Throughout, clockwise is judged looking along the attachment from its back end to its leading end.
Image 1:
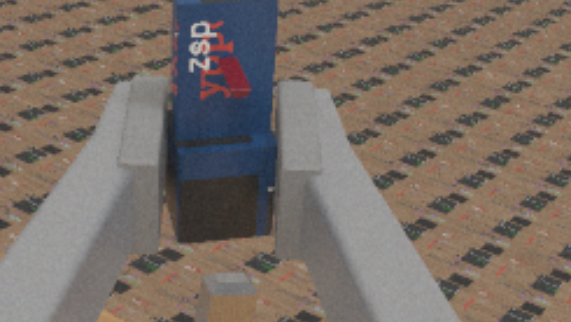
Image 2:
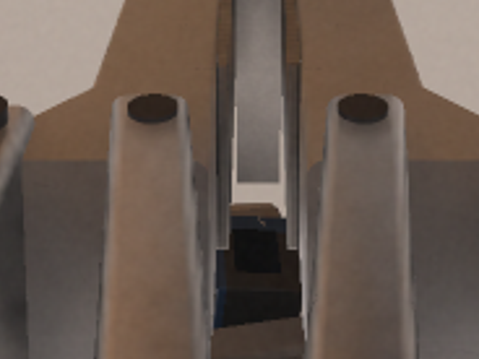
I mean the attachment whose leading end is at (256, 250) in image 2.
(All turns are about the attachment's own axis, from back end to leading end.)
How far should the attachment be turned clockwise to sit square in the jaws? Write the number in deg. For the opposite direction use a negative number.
13
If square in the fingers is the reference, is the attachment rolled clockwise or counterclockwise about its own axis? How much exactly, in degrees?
counterclockwise, 13 deg
